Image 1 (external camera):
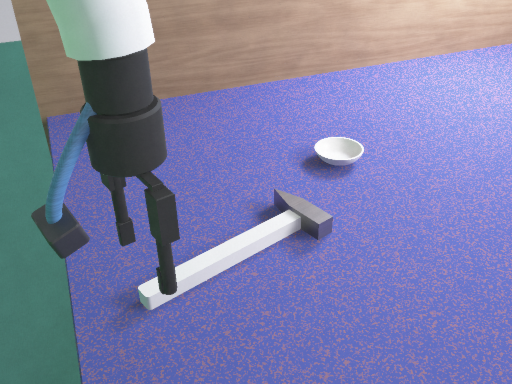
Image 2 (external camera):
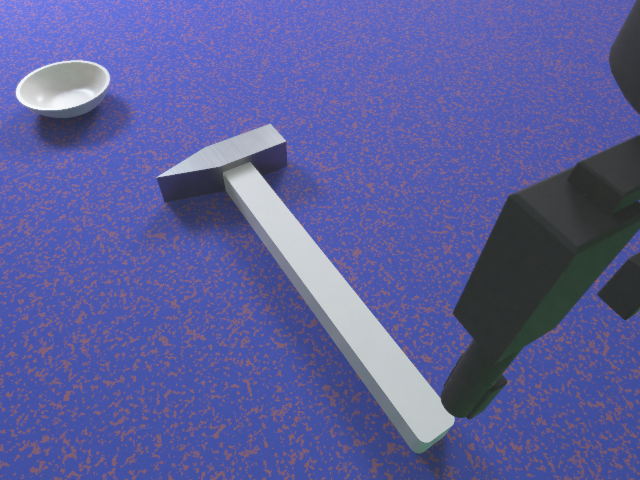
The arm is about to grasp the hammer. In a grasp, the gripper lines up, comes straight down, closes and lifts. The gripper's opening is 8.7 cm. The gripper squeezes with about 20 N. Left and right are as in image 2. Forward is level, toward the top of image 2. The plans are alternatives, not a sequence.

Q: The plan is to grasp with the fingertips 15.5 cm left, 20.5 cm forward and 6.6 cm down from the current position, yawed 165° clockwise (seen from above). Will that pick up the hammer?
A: No

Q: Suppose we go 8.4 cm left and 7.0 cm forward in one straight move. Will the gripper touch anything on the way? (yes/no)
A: no

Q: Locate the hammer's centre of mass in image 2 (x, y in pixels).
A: (243, 175)
